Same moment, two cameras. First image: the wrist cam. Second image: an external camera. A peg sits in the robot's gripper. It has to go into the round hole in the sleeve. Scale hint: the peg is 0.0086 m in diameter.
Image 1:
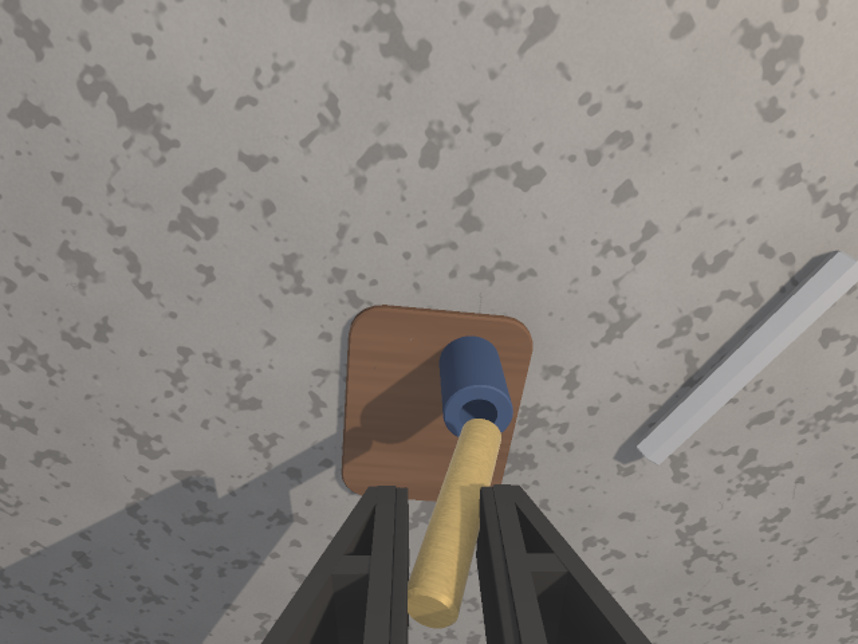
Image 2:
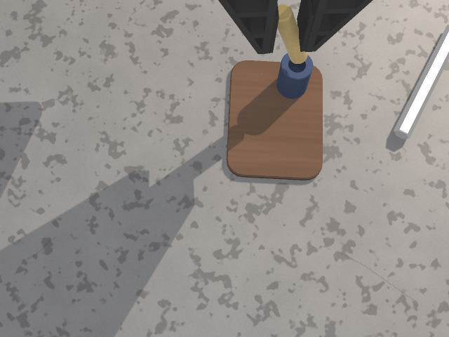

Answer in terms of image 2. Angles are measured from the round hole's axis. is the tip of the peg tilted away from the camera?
yes
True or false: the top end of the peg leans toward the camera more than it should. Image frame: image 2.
True
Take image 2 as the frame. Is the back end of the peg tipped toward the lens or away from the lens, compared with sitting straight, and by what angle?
Toward the lens, 6°
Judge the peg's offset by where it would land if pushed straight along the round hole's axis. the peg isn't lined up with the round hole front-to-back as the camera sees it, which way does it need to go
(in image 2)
forward, toward the camera
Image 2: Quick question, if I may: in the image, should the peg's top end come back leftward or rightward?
It should come back 16° rightward.
